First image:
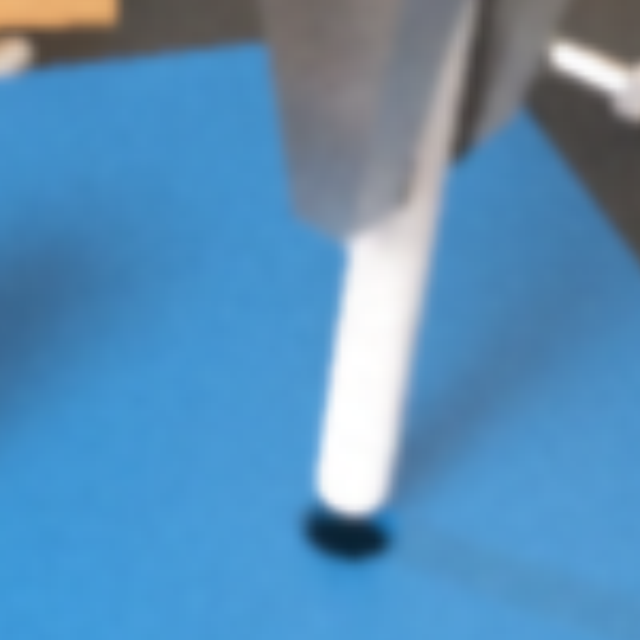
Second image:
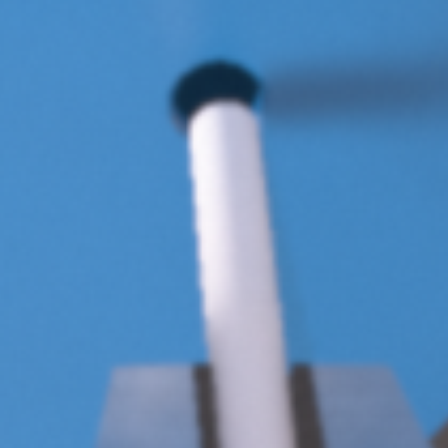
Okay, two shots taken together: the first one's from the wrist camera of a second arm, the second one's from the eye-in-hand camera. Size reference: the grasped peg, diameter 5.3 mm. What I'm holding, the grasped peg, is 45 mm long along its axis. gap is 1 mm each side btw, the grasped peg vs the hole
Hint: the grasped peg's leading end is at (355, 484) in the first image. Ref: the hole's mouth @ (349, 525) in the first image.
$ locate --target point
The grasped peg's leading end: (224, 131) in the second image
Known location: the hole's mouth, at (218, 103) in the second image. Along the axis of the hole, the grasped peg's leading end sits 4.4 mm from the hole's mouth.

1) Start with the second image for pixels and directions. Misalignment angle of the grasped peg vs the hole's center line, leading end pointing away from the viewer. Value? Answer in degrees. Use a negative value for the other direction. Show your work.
If it were straight, the grasped peg would be seen about 33° from end-on
It's seen about 35° from end-on
Its rear end leans 35 - 33 = 2° away from the viewer, so its leading end points toward the viewer
So: -2
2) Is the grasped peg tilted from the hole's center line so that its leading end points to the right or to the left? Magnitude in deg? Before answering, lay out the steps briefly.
Leading end at (224, 131)
30 mm back along its center line: (249, 382)
If it were straight, that would be at (266, 368)
The difference has a component of 19.5 px to the left
At about 14.56 px/mm, that's 19.5 / 14.56 = 1.3 mm
Its rear end leans asin(1.3 / 30) = 2° that way, so its leading end points to the right
So: right, 2°
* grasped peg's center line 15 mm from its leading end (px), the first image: (377, 342)
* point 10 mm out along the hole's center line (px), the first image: (362, 432)
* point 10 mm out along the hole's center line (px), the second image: (230, 171)
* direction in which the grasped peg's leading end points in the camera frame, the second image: [-0.01, -0.69, 0.72]
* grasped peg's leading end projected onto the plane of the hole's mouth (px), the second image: (219, 102)
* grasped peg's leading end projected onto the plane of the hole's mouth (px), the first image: (349, 524)
